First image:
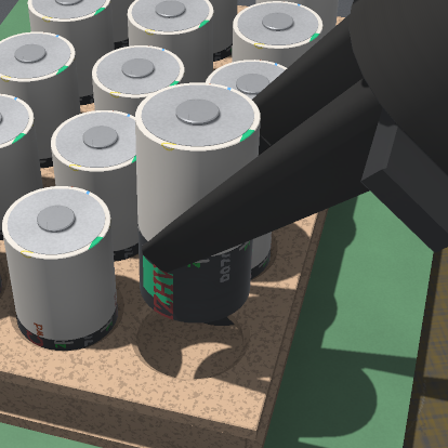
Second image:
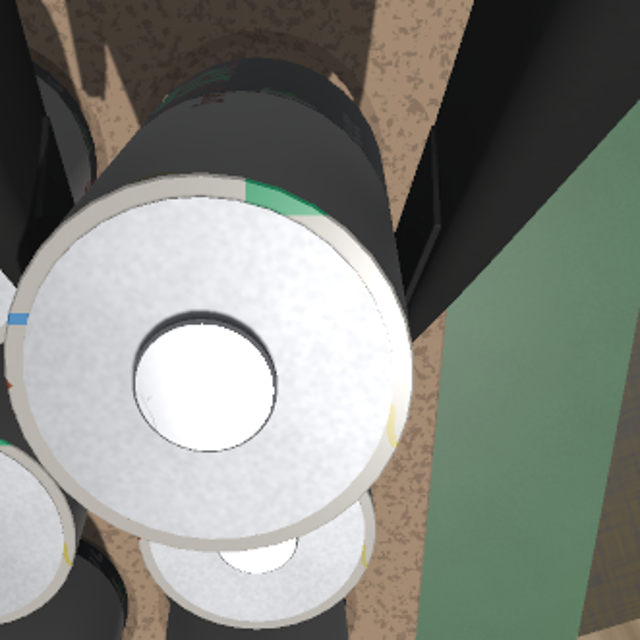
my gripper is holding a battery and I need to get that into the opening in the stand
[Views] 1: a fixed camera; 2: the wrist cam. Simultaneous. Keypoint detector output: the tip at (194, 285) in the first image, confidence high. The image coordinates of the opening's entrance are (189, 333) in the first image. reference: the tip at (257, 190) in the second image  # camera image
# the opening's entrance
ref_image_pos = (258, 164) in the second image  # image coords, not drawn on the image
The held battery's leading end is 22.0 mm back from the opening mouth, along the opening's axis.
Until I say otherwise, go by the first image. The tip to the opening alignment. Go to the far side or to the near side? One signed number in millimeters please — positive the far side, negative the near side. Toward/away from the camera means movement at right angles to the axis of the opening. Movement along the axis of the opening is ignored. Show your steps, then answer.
The first image: tip at (194, 285), opening at (189, 333)
The second image: tip at (257, 190), opening at (258, 164)
Let g be the gap along the axis, d the offset away from the first image's camera, and s the offset to the right in the first image
s ≈ 1.6 mm
In the first image it looks 14.3 mm out along the axis: 0.67 g + 0.74 d = 14.3
In the second image it looks 0.0 mm across the axis (right is positive): -0.96 d - 0.29 s = 0.0
Solving: g = 21.9 mm, d = -0.5 mm
Answer: 0.5
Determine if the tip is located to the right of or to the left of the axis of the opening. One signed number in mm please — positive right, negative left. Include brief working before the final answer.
Tip at (194, 285), opening at (189, 333)
Gap along the axis ≈ 22.0 mm
Pushed straight in, it lands at (194, 334)
Its miss has a component of 5.0 px right
Scale that way ≈ 3.19 px/mm
Offset = 5.0 / 3.19 = 1.6 mm
Answer: 1.6
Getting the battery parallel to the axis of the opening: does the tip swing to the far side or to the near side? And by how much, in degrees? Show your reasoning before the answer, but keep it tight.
If it were straight, the battery would be seen about 44° from end-on
It's seen about 48° from end-on
Its tail end leans 48 - 44 = 4° to the far side, so its tip points to the near side
Answer: far side, 4°
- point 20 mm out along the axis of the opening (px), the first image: (189, 289)
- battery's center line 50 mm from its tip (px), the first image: (196, 148)
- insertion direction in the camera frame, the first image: [0.07, 0.74, 0.67]
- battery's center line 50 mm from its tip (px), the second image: (219, 331)
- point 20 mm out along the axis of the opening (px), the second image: (257, 198)
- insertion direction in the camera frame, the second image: [0.02, -0.48, 0.88]
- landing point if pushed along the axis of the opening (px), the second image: (258, 153)
